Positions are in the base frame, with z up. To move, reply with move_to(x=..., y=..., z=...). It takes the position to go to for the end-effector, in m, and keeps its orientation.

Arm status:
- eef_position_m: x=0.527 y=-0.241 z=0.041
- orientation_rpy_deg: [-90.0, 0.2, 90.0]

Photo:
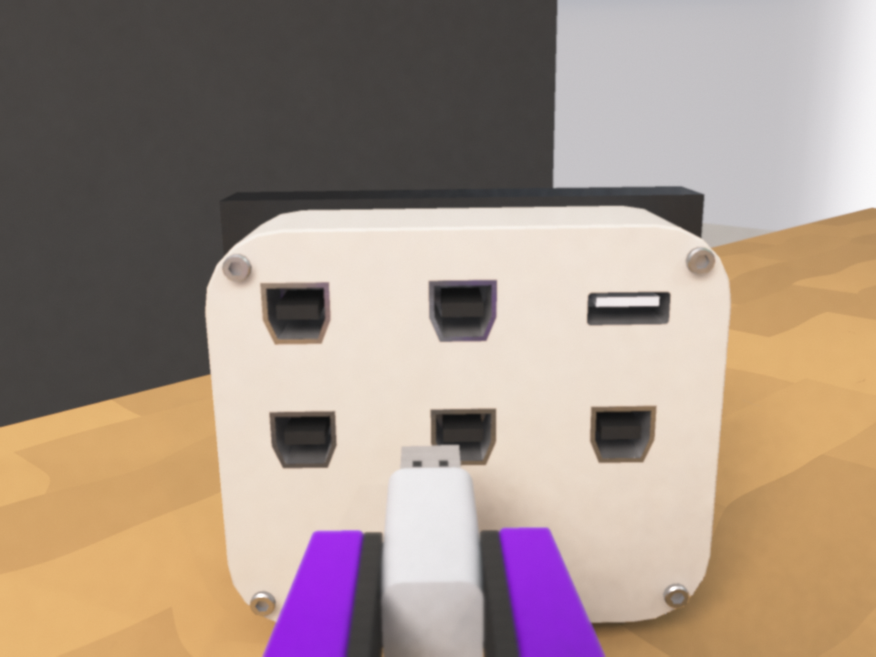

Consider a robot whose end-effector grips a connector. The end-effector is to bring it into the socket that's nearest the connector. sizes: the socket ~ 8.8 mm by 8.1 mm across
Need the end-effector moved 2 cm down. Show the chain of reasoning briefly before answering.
Now at x=0.527 y=-0.241 z=0.041
Move by x=0.000 y=0.000 z=-0.020
x: 0.527 + 0.000 = 0.527
y: -0.241 + 0.000 = -0.241
z: 0.041 - 0.020 = 0.021
Final answer: move_to(x=0.527, y=-0.241, z=0.021)
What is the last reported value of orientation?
[-90.0, 0.2, 90.0]
